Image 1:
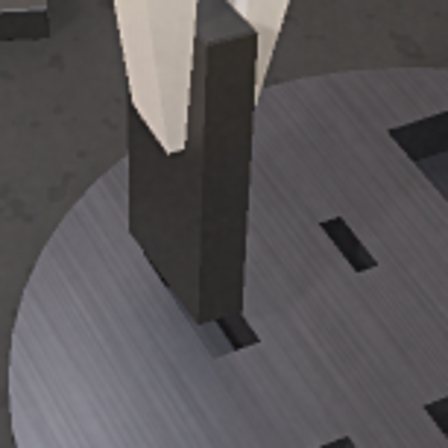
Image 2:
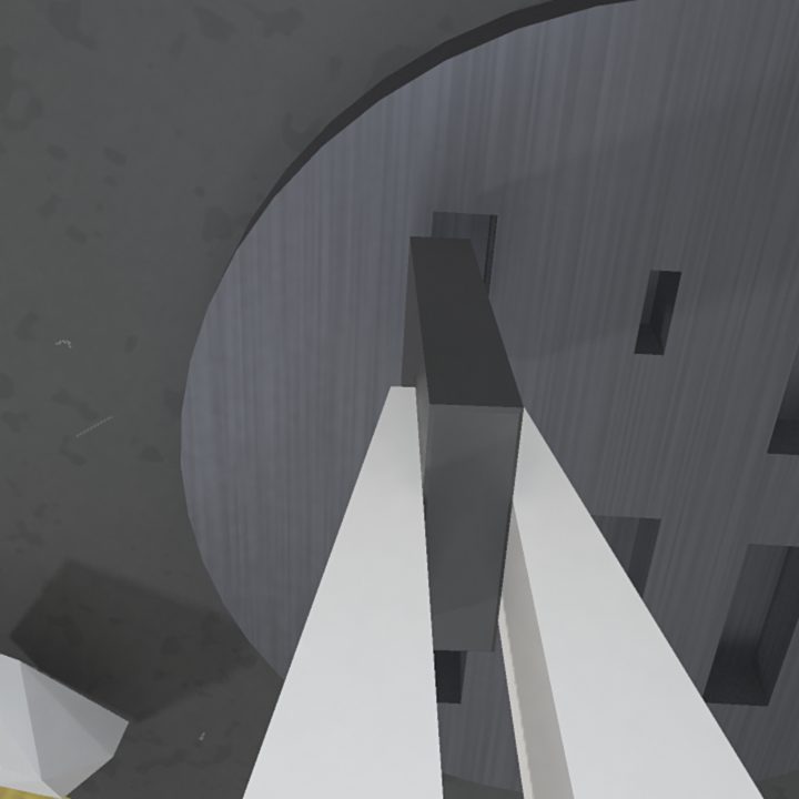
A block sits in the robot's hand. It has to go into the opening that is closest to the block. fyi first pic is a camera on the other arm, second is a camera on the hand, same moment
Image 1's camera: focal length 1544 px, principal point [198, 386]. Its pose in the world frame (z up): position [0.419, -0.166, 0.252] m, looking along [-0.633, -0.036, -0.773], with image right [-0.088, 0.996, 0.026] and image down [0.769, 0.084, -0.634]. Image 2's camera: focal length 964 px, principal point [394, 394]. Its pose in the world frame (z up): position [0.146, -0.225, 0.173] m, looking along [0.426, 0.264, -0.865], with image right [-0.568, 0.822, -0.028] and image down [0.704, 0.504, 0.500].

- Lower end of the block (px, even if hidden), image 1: [184, 272]
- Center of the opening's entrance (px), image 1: [200, 296]
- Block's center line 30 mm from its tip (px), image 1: [186, 151]
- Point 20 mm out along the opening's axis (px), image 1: [203, 227]
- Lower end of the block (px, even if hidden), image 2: [432, 327]
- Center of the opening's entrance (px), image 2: [457, 301]
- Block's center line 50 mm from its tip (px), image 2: [455, 475]
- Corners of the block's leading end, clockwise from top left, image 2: [412, 238], [466, 240], [451, 410], [402, 408]
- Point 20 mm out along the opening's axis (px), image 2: [460, 354]
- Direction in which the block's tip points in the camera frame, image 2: [-0.02, -0.42, 0.91]
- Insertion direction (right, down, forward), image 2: [0.03, -0.50, 0.87]
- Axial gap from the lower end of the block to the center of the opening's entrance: 9.8 mm
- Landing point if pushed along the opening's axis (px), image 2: [432, 303]
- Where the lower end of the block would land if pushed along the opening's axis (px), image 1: [183, 304]

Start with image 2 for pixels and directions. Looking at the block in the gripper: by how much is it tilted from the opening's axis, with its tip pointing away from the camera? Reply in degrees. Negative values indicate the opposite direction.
4.8

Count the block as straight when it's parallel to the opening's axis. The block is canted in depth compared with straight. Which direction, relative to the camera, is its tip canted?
Away from the camera

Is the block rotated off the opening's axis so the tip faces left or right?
Left

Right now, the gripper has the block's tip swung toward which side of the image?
Left
